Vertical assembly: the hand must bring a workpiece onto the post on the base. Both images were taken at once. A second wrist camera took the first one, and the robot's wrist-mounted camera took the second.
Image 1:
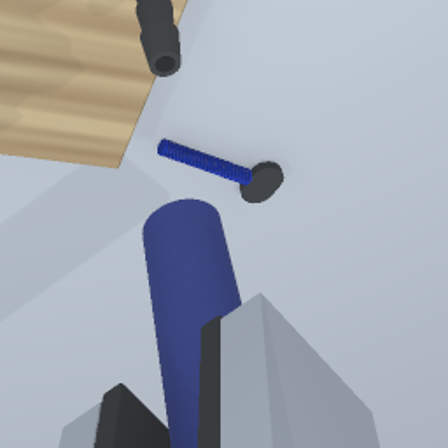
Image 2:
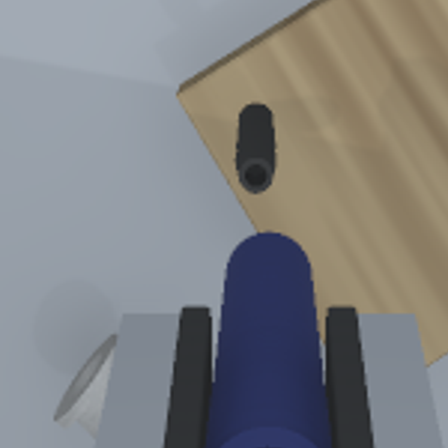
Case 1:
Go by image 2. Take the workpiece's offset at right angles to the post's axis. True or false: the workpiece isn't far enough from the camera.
False

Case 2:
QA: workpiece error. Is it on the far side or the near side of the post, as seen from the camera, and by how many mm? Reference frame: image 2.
Far side, 1.2 mm

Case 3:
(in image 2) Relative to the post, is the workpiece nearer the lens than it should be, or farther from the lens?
Farther

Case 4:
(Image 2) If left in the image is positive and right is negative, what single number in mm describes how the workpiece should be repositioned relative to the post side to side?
+1.3 mm
